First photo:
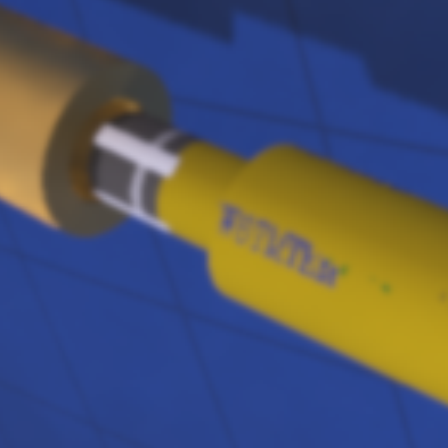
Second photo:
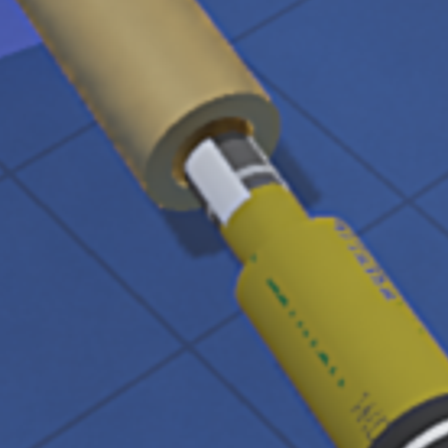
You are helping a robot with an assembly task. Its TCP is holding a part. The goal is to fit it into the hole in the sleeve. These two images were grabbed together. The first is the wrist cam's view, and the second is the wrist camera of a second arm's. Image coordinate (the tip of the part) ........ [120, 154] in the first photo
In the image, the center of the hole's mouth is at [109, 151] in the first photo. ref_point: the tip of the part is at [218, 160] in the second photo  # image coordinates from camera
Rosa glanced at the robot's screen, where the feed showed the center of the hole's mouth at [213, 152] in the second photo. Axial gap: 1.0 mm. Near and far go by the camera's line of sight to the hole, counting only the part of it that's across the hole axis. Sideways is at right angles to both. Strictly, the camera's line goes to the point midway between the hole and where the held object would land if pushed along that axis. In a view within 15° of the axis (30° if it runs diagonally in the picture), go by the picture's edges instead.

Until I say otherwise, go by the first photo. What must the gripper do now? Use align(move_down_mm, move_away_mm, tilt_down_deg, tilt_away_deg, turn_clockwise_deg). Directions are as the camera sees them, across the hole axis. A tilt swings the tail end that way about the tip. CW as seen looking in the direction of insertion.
align(0.2, -0.1, 0, 0, 0)
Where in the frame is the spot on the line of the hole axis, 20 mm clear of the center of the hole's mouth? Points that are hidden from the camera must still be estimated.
[307, 243]
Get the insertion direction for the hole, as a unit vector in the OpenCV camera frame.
[-0.85, -0.31, 0.43]
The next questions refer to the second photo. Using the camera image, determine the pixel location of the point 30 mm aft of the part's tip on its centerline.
[380, 387]
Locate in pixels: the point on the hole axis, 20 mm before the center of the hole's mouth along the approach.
[317, 298]
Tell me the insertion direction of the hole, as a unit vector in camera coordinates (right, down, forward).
[-0.47, -0.64, 0.61]
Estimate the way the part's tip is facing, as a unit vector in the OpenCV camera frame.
[-0.47, -0.64, 0.61]
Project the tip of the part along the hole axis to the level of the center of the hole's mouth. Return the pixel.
[213, 153]
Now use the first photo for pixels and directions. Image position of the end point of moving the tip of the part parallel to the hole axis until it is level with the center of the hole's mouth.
[111, 150]
